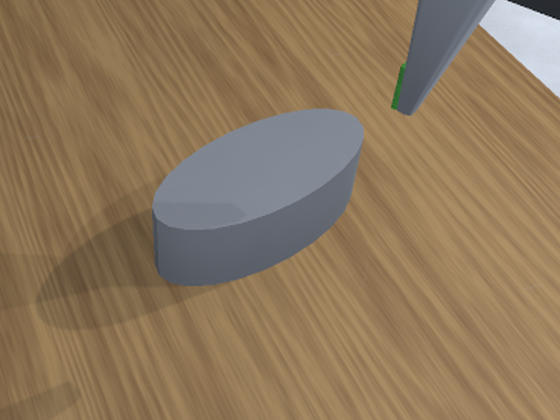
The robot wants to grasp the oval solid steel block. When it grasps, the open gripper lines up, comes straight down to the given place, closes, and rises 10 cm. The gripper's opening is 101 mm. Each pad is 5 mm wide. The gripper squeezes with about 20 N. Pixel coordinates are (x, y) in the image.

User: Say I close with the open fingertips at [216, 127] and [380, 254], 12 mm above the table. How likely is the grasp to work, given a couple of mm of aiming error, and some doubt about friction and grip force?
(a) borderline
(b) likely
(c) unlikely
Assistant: a
